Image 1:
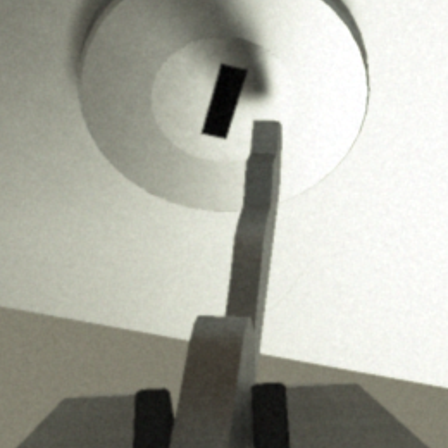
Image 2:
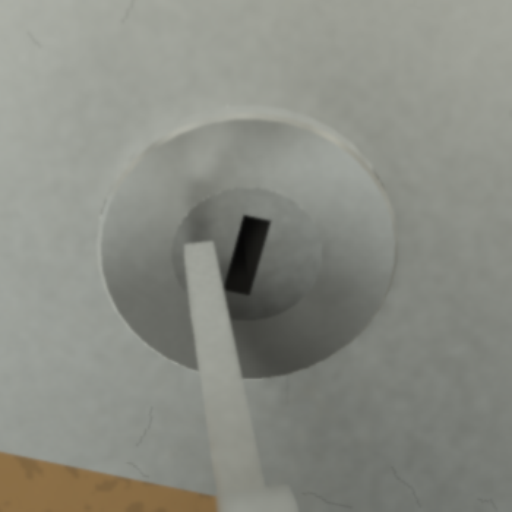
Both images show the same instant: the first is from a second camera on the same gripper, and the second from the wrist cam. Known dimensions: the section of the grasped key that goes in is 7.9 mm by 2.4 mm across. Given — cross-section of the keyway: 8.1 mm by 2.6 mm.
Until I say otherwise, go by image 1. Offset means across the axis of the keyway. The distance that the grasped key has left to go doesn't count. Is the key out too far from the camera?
Yes
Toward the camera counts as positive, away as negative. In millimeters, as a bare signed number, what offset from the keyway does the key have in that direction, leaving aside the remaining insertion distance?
-1.2
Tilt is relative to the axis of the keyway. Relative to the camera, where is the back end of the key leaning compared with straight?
Toward the camera
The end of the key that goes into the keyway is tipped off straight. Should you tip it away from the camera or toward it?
toward
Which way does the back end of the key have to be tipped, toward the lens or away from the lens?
Away from the lens
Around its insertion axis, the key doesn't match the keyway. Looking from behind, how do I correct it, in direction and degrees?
Clockwise by 18°
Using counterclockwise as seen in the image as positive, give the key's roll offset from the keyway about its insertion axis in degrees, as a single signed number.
18
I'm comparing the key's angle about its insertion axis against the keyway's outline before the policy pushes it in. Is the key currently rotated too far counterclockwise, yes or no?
Yes.
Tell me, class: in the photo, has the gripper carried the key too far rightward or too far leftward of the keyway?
It has carried it too far rightward.
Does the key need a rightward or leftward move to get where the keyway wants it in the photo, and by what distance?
Leftward, 4.4 mm
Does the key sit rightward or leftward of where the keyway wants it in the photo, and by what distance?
Rightward, 4.4 mm
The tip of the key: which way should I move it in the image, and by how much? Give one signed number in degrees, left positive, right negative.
5°
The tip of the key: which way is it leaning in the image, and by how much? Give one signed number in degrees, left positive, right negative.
-5°
